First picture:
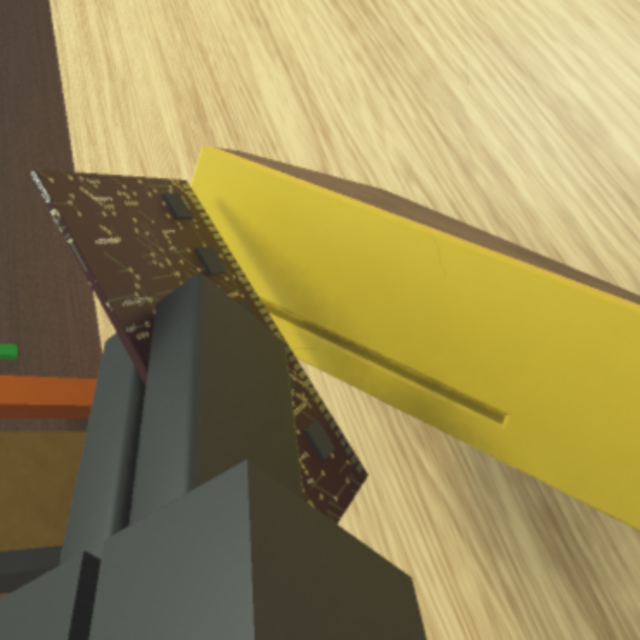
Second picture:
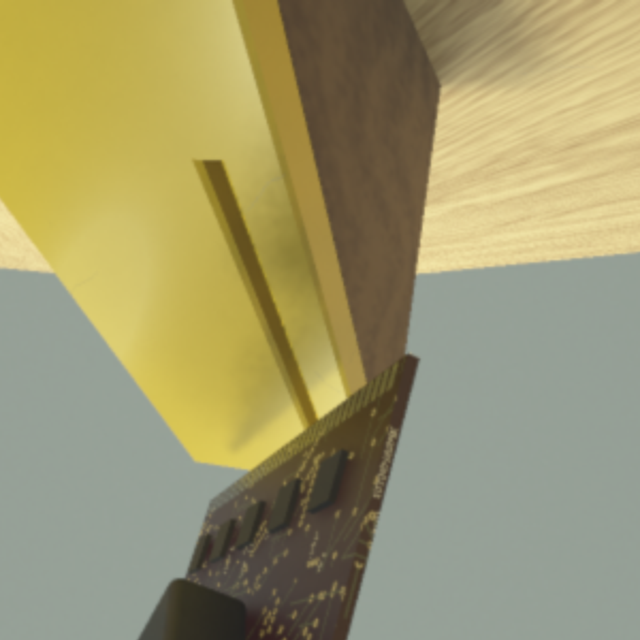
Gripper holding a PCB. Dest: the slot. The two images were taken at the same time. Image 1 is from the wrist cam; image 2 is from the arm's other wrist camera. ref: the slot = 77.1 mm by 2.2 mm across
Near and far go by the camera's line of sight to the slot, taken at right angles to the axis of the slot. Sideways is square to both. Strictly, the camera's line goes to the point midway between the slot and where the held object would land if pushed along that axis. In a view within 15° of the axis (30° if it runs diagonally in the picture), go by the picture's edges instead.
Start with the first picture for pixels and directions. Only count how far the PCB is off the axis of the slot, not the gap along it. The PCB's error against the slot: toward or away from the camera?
Away
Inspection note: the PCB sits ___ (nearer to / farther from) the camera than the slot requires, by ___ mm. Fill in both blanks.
Farther from, 8 mm
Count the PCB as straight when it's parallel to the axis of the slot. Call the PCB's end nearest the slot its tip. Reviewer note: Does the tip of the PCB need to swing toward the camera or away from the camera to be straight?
The tip needs to swing 1.7° toward the camera.
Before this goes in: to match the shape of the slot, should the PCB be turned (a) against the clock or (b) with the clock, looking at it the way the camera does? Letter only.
a
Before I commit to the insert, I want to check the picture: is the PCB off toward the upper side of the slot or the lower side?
It's off toward the upper side in the picture.
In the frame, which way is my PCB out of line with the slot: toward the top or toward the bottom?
top
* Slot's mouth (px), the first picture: (331, 338)
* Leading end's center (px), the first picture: (269, 320)
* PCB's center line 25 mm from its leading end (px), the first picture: (221, 340)
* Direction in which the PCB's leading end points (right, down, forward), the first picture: [0.44, -0.02, 0.90]
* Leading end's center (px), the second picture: (287, 447)
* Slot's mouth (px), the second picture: (286, 359)
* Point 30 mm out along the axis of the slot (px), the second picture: (230, 551)
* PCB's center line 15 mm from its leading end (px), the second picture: (260, 535)
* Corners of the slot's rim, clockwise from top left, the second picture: (203, 172), (222, 172), (332, 465), (321, 463)
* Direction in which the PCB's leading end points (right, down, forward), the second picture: [0.29, -0.90, 0.32]
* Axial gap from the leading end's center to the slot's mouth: 8 mm
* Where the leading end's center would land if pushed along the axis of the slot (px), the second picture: (300, 400)
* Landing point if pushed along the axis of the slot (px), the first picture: (283, 314)
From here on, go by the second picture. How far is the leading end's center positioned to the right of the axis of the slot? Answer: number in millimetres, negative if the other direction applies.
4
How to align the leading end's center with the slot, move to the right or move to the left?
Left
